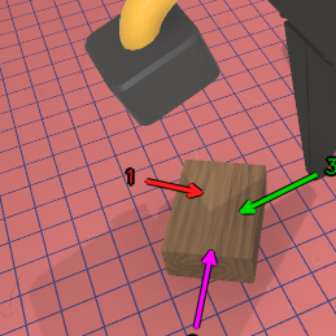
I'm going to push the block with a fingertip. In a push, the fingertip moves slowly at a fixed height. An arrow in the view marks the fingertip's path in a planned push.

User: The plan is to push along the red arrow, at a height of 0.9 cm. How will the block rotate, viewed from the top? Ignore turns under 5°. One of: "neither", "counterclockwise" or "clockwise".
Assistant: clockwise
